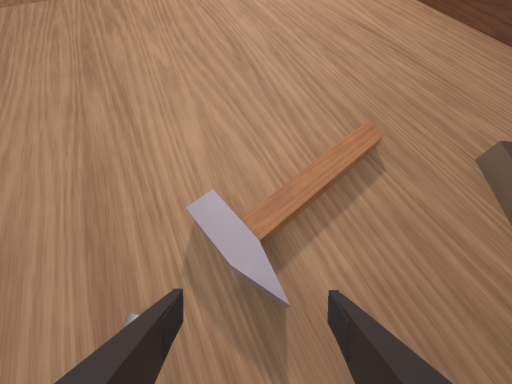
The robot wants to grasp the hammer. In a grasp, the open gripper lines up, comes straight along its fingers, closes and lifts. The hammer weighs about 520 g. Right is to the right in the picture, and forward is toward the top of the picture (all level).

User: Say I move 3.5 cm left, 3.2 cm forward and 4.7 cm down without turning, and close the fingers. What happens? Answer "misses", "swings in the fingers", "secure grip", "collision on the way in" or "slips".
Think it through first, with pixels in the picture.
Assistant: Open fingertips: [162, 263] and [258, 264]
Their height above the table: 1.2 cm
Way in: a finger hits the hammer at [265, 288].
Answer: collision on the way in
